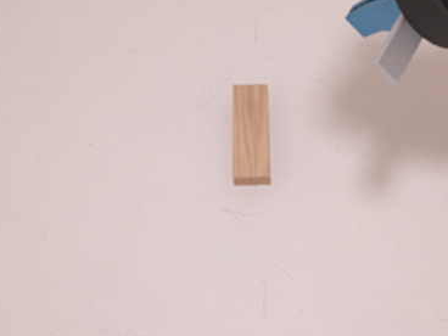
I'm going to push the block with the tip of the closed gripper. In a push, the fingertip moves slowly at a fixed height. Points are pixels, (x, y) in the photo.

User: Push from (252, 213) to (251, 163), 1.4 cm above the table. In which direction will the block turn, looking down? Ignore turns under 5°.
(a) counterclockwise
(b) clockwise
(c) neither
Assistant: c

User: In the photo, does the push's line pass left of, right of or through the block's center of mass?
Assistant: Through it

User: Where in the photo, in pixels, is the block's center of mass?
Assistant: (251, 133)

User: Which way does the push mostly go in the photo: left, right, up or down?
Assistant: up
